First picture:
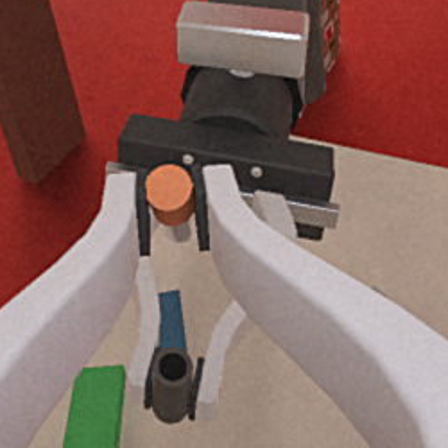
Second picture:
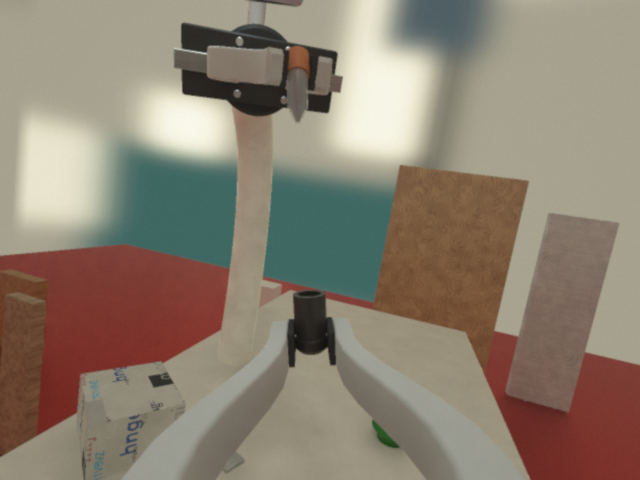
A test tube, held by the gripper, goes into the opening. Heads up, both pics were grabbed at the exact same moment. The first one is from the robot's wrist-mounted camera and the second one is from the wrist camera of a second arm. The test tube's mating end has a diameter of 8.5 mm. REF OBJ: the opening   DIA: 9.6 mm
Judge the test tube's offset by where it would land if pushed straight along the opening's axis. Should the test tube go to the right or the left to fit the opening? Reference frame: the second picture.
It should go to the right.
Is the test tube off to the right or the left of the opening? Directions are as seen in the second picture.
It's off to the left.
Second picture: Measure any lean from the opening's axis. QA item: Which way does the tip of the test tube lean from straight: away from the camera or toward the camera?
The tip leans 25° toward the camera.
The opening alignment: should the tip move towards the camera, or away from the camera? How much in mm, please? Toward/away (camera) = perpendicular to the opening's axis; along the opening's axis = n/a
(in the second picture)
Towards, 5.3 mm
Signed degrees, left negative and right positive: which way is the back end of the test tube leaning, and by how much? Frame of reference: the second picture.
+2°
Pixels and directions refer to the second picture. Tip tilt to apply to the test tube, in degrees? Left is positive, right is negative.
-2°
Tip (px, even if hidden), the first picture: (182, 234)
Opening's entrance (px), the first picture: (172, 366)
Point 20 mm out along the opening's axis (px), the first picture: (174, 329)
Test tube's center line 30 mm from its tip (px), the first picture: (170, 195)
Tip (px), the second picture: (297, 121)
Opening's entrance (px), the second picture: (309, 293)
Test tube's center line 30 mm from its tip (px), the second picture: (297, 65)
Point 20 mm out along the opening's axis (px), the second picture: (307, 245)
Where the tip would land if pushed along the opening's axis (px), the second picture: (305, 290)
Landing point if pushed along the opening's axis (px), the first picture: (173, 383)
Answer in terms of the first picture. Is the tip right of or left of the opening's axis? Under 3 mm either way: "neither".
neither
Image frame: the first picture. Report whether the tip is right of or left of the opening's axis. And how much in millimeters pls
Right, 0.7 mm
